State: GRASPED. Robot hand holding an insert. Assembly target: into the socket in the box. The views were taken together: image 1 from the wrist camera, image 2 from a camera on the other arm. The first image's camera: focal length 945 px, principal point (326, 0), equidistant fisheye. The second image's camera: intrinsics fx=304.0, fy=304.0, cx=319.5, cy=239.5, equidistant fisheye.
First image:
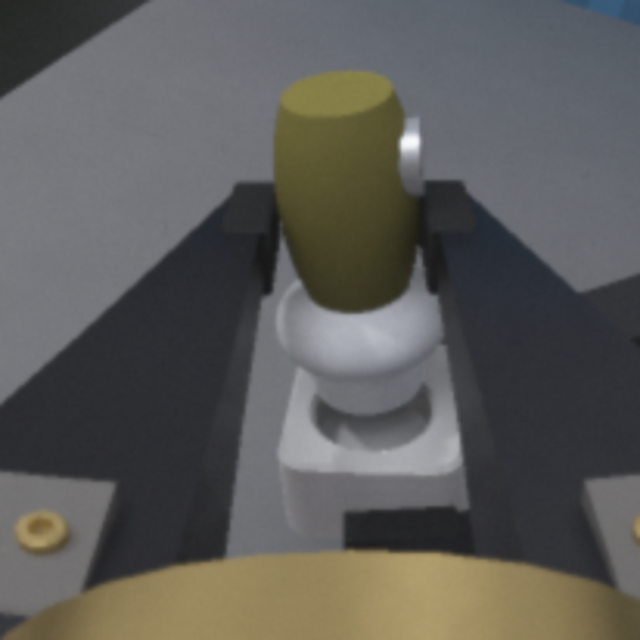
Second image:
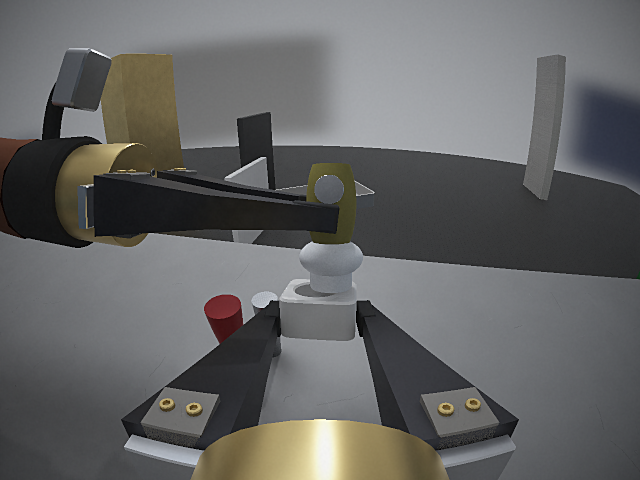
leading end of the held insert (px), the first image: (369, 379)
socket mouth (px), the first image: (373, 408)
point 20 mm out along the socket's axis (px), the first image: (369, 326)
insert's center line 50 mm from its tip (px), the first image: (343, 156)
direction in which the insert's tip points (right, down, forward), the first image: [0.11, 0.95, 0.30]
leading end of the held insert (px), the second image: (330, 287)
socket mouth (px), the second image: (316, 288)
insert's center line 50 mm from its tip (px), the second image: (331, 188)
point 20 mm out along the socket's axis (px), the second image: (316, 250)
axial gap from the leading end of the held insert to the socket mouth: 1 mm
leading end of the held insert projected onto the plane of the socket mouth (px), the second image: (330, 288)
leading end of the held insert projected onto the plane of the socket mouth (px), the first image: (369, 382)

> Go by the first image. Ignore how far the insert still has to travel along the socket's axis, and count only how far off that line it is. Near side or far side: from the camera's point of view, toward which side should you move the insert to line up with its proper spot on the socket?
Near side

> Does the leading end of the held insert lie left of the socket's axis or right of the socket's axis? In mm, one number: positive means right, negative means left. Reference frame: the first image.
0

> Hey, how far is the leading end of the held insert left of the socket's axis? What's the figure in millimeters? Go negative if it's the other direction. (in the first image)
0

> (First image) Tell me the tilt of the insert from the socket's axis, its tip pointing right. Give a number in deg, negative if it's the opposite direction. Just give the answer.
3

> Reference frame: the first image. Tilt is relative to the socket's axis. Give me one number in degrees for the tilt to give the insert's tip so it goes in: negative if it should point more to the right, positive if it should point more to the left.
+3°
